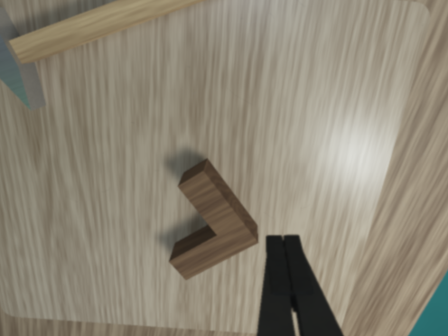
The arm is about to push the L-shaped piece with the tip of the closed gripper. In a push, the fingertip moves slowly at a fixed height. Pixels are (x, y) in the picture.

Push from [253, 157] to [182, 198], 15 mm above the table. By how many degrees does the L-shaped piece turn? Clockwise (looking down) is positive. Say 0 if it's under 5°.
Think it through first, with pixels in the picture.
In the picture, it goes mostly left.
The center of mass is at [213, 224].
The push's line passes above the center of mass.
Pushing left, above the center of mass, turns it counterclockwise.
Answer: -35
